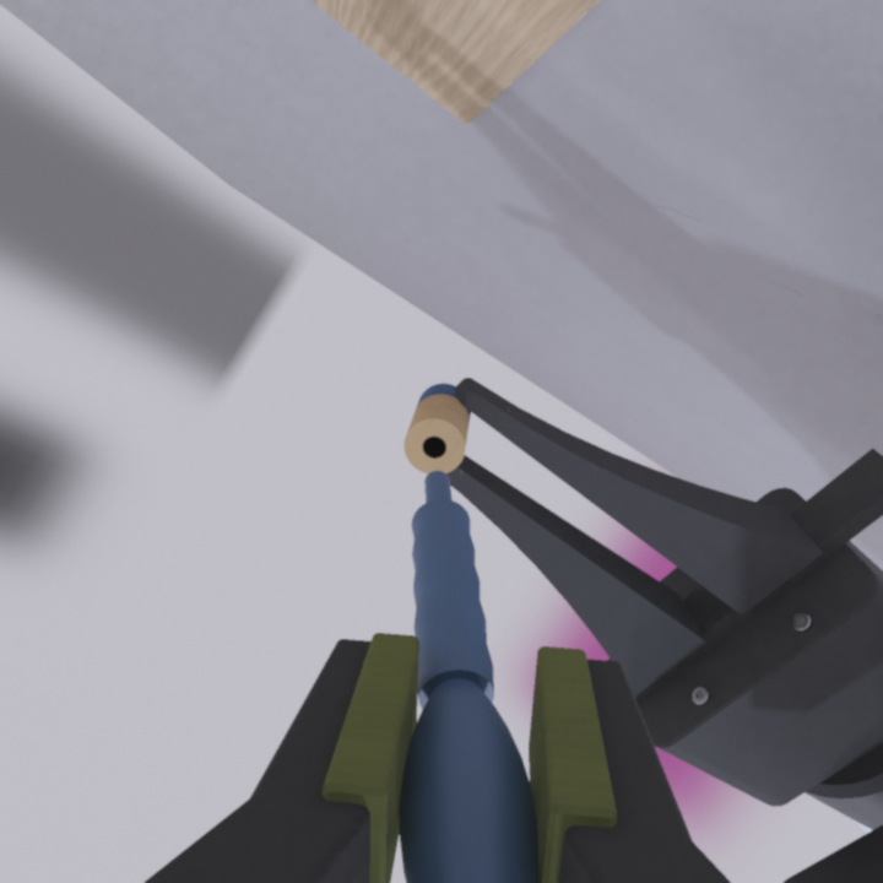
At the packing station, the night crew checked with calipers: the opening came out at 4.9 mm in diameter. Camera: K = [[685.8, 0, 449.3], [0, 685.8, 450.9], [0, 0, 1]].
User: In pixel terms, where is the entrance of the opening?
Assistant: [434, 447]

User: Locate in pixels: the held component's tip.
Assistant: [437, 480]

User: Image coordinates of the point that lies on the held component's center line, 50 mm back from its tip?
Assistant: [456, 697]

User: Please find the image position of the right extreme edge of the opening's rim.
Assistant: [446, 450]

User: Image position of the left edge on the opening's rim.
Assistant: [422, 444]

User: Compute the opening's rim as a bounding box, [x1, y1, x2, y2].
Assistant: [422, 436, 446, 458]

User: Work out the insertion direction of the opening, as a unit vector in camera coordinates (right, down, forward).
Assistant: [0.08, -0.40, 0.91]

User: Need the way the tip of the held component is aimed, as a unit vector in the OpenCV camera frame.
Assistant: [-0.06, -0.47, 0.88]

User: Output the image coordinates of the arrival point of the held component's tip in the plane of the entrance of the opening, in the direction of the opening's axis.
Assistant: [443, 450]

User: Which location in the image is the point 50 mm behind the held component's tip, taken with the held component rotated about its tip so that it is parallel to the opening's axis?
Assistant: [394, 671]

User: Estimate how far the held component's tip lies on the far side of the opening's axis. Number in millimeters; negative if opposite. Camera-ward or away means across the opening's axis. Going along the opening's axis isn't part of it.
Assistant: 0

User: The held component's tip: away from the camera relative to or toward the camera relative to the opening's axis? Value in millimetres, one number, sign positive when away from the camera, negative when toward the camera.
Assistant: 0

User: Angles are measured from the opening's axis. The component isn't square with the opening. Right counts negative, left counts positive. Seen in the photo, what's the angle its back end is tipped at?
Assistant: -9°

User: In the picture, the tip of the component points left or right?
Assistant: left

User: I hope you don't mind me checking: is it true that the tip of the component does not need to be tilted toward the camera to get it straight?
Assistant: Yes

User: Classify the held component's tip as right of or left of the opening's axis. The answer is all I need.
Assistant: Right

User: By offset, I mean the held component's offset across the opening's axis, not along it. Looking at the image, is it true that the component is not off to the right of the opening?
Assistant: No

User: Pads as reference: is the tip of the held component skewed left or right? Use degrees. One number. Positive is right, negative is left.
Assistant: -8
